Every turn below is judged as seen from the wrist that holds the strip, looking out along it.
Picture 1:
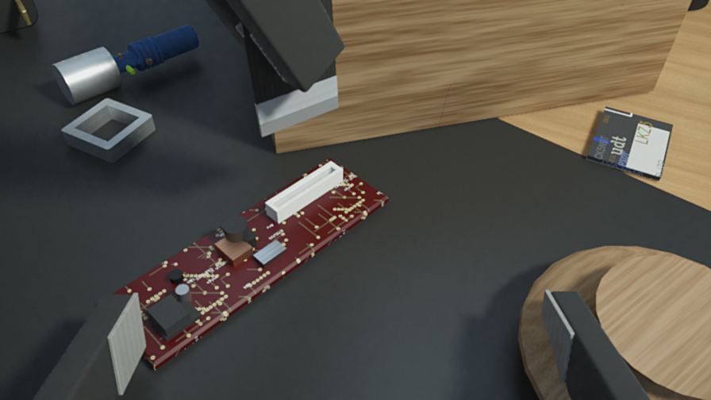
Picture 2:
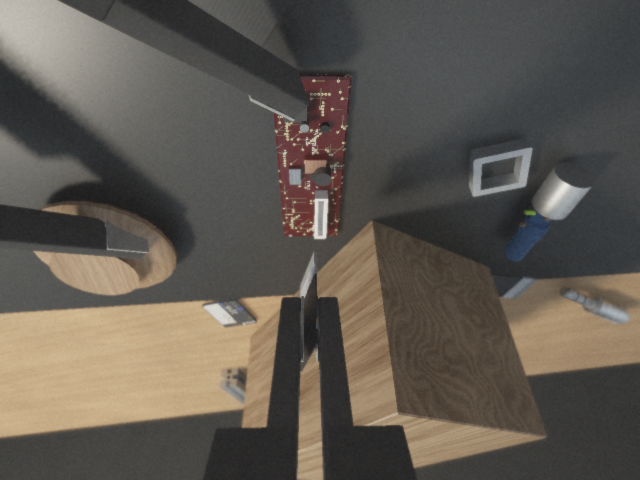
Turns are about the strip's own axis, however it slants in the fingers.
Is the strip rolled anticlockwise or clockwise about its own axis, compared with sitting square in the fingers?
clockwise
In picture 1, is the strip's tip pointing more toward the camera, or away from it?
away
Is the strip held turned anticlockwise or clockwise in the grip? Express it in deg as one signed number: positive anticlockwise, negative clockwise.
-14
